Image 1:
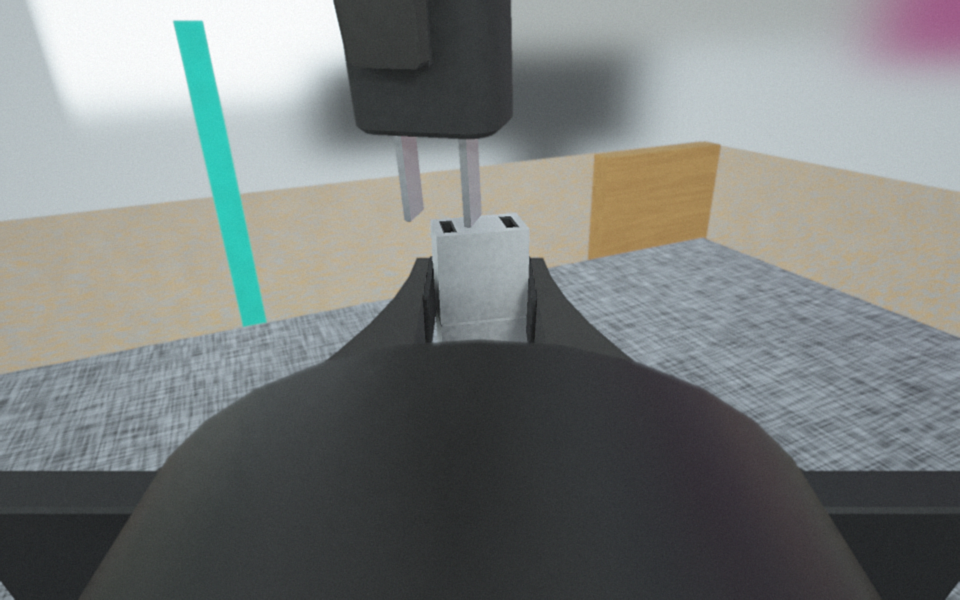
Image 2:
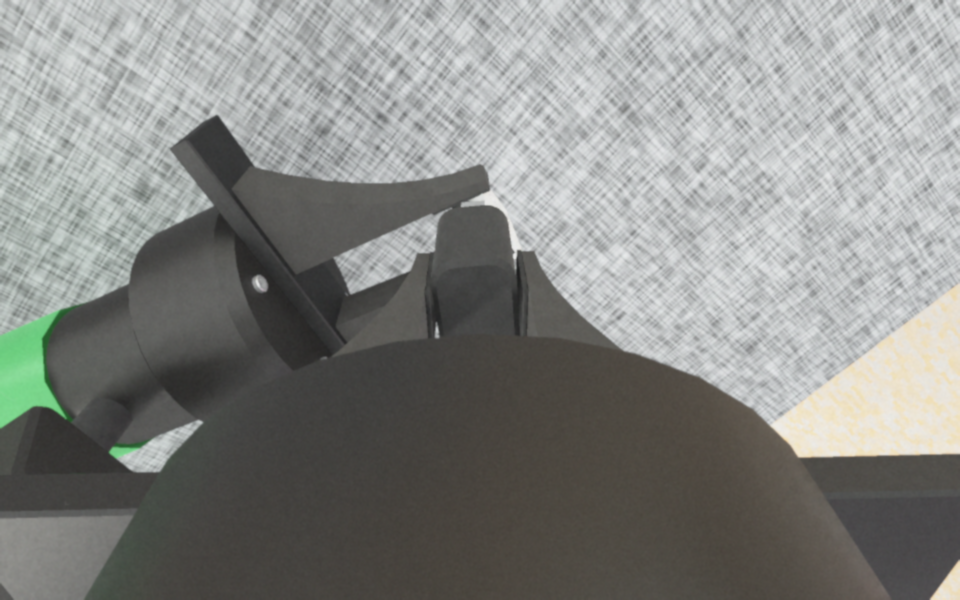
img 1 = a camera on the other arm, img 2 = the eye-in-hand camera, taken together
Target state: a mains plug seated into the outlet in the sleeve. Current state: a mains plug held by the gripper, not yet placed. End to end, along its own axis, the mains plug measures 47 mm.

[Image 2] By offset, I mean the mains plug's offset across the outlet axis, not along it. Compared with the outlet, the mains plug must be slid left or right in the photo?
Right
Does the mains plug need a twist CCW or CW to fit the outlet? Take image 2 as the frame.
It needs a 30° twist CCW.
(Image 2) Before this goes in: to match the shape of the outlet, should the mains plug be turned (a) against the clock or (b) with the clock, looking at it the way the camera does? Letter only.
a
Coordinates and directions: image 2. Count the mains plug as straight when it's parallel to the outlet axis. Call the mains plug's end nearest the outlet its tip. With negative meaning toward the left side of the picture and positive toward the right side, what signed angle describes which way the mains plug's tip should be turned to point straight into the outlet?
-5°
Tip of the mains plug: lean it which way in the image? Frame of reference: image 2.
Left
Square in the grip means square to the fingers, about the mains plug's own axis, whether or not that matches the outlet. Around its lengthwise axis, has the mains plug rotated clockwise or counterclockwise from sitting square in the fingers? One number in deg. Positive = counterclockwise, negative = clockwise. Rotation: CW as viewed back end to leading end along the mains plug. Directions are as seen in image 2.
4
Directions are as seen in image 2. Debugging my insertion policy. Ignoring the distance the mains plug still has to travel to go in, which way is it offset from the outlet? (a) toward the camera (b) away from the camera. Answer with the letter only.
a
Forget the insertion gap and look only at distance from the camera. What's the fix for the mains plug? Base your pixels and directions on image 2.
Move it away from the camera.
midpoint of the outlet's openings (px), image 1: (478, 224)
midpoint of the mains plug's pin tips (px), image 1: (443, 219)
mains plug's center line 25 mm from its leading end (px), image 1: (431, 88)
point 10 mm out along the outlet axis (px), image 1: (477, 175)
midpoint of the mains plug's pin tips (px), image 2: (475, 225)
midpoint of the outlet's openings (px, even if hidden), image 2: (490, 240)
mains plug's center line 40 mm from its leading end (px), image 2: (477, 302)
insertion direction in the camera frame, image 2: [-0.11, -0.52, 0.85]
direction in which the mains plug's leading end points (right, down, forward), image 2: [-0.02, -0.53, 0.85]
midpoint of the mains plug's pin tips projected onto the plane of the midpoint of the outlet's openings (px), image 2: (474, 222)
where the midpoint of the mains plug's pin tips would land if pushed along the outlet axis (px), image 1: (443, 227)
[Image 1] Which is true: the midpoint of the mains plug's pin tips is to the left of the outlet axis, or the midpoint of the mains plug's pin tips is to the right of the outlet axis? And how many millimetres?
left, 7.1 mm
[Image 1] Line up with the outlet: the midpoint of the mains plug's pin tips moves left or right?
right
